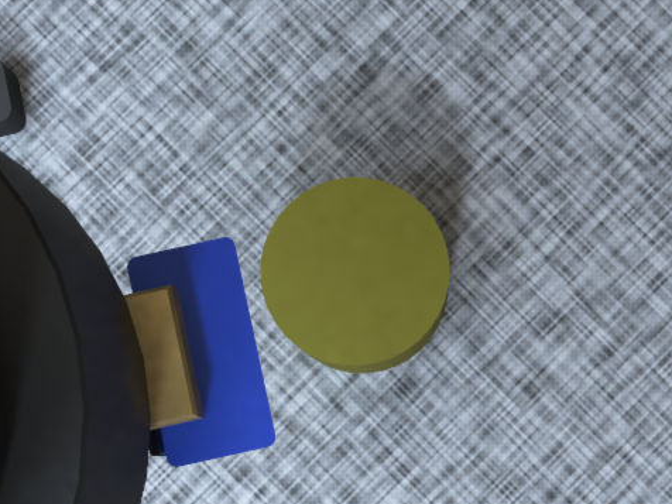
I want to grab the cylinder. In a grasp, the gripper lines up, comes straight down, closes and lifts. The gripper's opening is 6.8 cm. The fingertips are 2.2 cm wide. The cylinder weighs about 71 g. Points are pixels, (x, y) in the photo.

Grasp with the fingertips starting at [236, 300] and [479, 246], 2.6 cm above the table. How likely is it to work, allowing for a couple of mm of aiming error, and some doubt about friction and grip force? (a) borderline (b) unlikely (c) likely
c
